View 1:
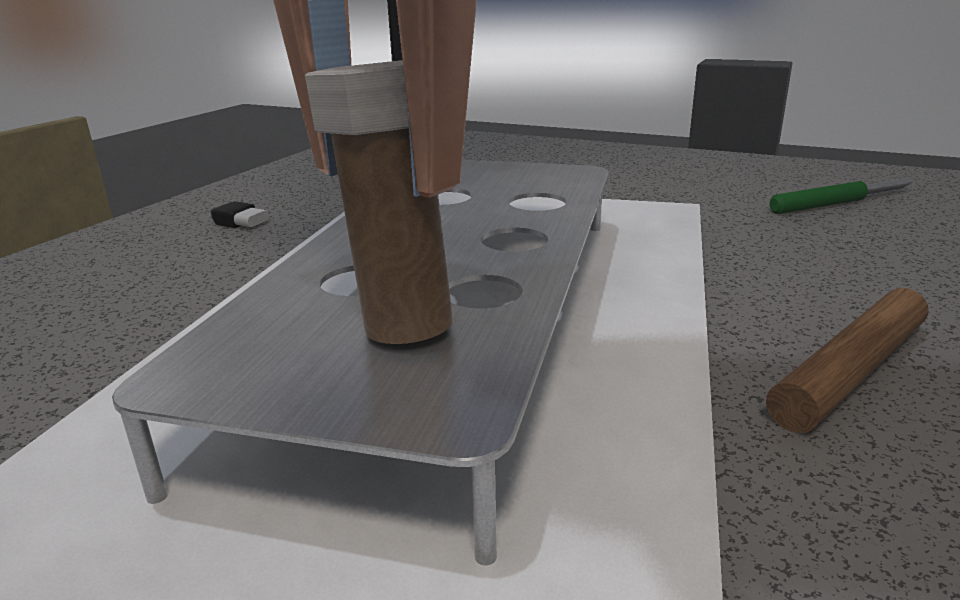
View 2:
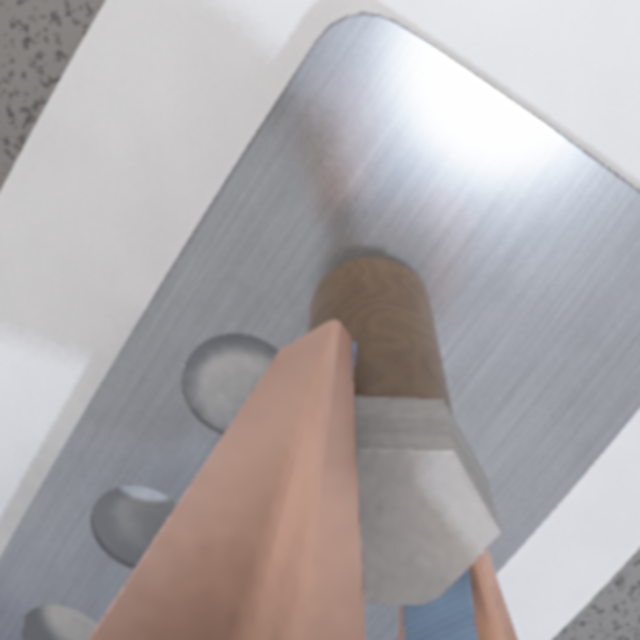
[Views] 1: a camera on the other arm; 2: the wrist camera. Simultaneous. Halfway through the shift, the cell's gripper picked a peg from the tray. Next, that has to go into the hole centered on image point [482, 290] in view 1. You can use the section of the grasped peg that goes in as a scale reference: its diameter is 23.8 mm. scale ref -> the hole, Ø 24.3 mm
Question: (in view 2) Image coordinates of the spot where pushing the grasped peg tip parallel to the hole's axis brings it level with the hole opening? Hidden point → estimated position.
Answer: [370, 309]

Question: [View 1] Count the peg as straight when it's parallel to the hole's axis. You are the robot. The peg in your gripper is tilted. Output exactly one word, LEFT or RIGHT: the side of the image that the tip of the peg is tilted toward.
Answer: RIGHT

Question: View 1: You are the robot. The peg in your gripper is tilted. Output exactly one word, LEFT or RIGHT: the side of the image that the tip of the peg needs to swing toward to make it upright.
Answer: LEFT

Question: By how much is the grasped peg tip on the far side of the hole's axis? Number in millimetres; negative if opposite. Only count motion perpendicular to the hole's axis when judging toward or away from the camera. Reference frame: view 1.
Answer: -24

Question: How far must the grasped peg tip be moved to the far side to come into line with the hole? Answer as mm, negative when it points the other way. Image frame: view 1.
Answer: 24

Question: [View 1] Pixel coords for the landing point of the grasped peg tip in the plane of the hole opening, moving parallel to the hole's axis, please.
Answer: [409, 331]

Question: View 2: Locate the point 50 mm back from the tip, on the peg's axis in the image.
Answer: [379, 462]

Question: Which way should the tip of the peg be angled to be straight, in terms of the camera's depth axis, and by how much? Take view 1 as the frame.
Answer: Away from the camera, 3.9°

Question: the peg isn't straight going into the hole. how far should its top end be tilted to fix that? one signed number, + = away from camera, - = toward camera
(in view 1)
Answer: -3.9°

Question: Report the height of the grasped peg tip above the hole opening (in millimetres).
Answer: 2 mm

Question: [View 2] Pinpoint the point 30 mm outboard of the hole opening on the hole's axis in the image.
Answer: [213, 461]

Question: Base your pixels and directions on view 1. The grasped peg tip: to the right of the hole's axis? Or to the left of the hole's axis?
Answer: Left

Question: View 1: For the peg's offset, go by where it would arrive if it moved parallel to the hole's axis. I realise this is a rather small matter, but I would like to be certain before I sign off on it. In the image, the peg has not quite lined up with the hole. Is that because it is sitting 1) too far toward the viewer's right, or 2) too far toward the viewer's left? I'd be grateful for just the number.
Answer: 2

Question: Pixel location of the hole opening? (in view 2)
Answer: [239, 387]

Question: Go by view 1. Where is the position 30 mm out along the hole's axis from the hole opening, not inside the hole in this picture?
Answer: [480, 195]

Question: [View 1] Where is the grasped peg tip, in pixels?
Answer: [409, 324]

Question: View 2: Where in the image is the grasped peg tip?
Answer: [370, 313]

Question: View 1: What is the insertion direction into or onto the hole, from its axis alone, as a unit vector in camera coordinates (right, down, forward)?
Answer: [0.02, 0.90, 0.44]
